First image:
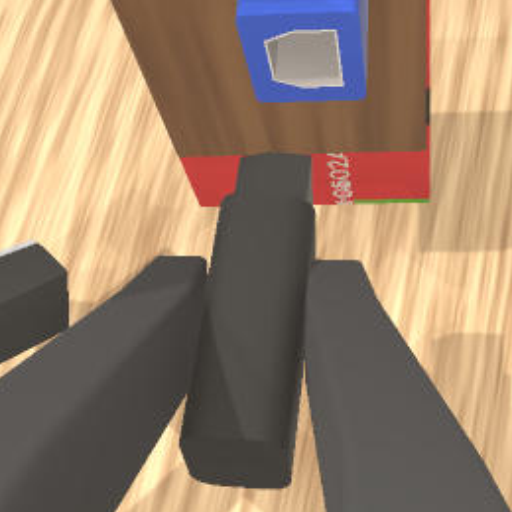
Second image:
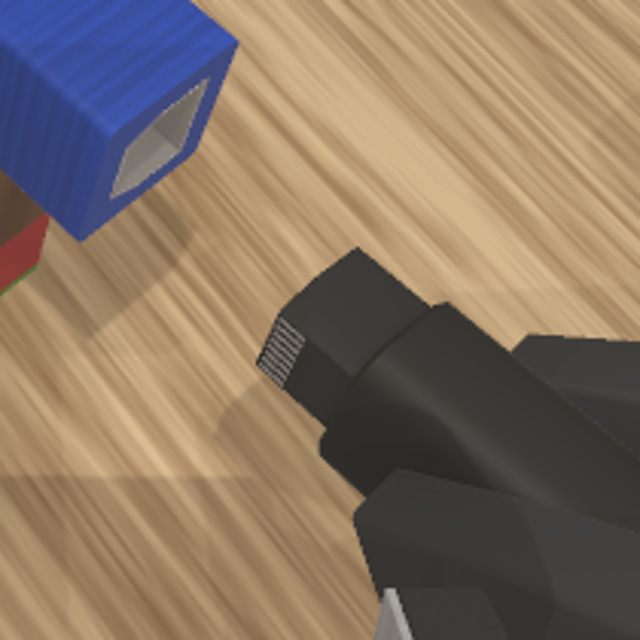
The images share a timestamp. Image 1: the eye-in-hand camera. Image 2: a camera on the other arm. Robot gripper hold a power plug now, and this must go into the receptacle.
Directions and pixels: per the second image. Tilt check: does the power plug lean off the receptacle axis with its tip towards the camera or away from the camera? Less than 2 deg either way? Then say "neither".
Away

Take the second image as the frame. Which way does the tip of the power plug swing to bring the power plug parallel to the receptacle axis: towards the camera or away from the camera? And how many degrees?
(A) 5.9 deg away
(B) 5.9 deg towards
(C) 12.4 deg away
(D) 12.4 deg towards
B

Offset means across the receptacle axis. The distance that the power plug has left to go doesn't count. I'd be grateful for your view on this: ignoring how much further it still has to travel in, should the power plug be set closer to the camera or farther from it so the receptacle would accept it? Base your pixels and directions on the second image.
farther

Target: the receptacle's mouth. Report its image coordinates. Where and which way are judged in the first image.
(304, 60)

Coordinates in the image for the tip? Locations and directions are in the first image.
(277, 178)

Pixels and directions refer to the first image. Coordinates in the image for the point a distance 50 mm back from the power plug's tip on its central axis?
(239, 450)

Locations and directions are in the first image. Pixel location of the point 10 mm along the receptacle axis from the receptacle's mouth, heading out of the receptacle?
(302, 105)

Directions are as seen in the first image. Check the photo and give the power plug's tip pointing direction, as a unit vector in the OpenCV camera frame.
[0.07, -0.88, 0.46]

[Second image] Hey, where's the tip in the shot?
(302, 310)

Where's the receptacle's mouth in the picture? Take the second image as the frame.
(156, 144)

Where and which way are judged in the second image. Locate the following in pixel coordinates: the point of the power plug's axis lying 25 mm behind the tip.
(490, 473)

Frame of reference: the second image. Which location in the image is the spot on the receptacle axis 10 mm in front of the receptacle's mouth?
(221, 201)

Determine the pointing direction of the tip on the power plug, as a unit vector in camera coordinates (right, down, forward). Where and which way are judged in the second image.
[-0.65, -0.62, 0.44]

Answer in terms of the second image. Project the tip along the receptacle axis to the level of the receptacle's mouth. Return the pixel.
(135, 161)

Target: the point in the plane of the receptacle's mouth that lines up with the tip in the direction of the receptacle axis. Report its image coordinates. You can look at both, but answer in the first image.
(285, 61)
